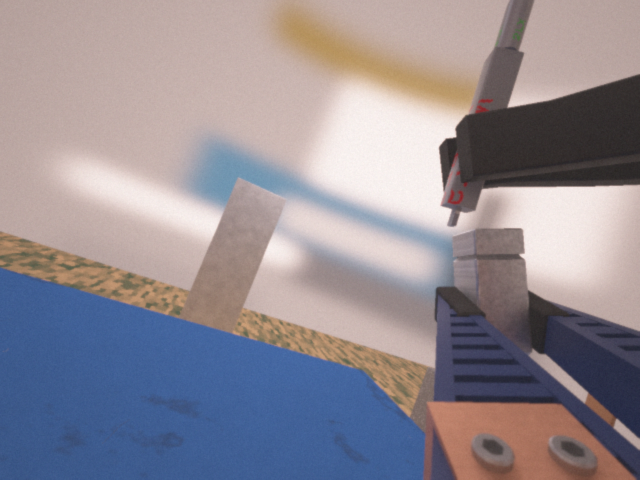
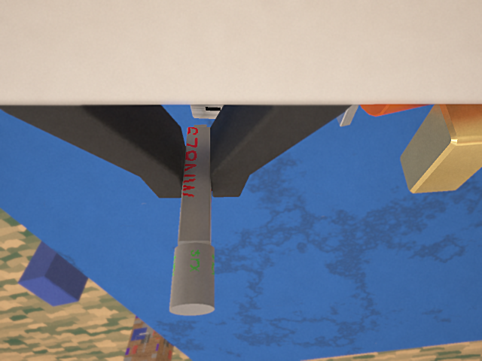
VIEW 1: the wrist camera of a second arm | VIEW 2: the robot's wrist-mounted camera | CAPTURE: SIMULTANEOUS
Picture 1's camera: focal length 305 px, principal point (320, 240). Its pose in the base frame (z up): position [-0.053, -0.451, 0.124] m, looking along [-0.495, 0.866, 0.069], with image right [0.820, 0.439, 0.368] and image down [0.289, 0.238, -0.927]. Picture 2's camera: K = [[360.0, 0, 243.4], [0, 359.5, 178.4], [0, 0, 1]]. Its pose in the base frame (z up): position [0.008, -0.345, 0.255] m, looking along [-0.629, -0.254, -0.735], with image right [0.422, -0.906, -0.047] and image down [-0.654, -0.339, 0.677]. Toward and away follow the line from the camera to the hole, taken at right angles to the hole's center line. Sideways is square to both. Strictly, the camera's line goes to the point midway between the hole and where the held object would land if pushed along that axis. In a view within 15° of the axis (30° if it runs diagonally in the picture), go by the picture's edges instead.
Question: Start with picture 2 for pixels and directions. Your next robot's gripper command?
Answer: Tilt the held insert's rear end 3 degrees left and 18 degrees farther from the camera, pivoting on its tip. Roll it 2 degrees counterclockwise, as seen from its rear end. Shift the held insert 4 mm right and 8 mm closer to the camera. Then guide it straight in.
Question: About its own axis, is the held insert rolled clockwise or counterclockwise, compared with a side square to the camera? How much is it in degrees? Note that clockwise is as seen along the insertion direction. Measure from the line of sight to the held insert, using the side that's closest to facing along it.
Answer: Can't tell exactly from this view: somewhere between 20 degrees clockwise and 9 degrees counterclockwise. I'd look again from closer, or from another side.
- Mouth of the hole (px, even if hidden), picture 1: (484, 232)
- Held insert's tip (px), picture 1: (451, 226)
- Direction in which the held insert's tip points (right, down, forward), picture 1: [-0.29, 0.96, 0.02]
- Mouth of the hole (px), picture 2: (213, 109)
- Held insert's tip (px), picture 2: (200, 126)
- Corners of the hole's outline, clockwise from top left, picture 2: (205, 106), (220, 107), (220, 111), (205, 110)
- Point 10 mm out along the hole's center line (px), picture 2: (210, 133)
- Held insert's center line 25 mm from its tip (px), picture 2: (198, 177)
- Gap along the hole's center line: 2 mm
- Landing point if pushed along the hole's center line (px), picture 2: (201, 120)
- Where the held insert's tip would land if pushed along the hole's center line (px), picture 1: (451, 234)
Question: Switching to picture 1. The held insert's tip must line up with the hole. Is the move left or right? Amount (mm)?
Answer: 8 mm right
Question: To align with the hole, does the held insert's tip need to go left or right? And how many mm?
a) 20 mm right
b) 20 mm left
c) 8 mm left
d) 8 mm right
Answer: d
